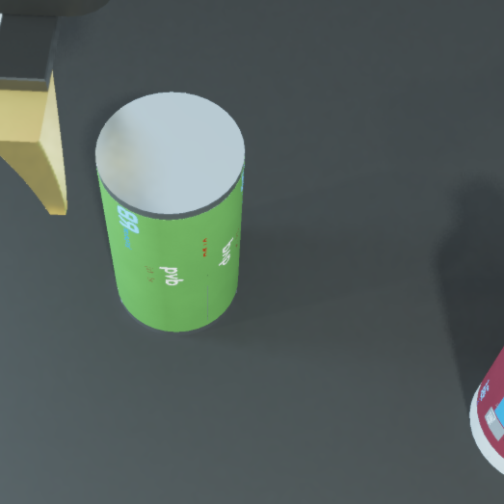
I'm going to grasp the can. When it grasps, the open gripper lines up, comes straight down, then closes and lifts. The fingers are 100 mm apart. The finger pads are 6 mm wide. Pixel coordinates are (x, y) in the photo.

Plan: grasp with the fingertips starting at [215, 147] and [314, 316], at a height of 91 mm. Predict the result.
A finger hits the can on the way in.
